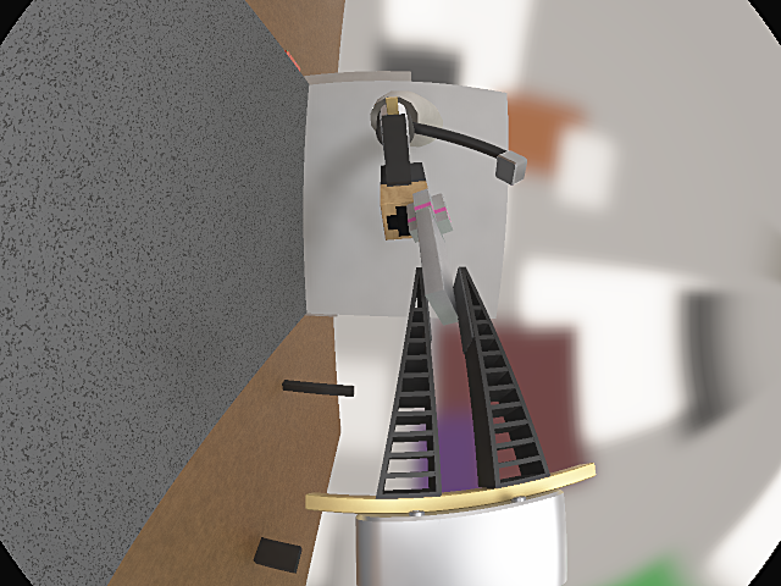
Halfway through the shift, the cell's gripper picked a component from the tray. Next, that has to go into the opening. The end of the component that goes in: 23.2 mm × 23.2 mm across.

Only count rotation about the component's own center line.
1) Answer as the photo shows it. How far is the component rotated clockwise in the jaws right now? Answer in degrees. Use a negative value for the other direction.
-24
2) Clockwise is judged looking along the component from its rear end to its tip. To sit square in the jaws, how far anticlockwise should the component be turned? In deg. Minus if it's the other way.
-24
